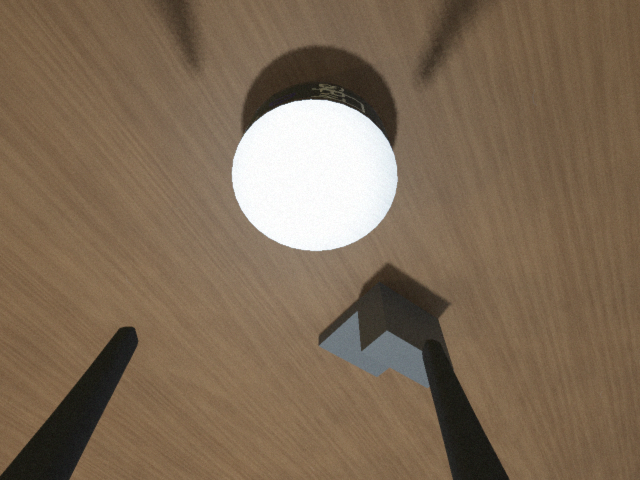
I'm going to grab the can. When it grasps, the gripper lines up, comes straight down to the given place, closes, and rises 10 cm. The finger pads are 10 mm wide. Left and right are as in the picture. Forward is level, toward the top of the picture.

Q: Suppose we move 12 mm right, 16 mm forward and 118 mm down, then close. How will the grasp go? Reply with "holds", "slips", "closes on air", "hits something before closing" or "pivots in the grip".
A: holds

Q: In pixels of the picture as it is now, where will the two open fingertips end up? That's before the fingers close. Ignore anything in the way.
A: (231, 157) and (409, 166)

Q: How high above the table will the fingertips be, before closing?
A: 11 mm
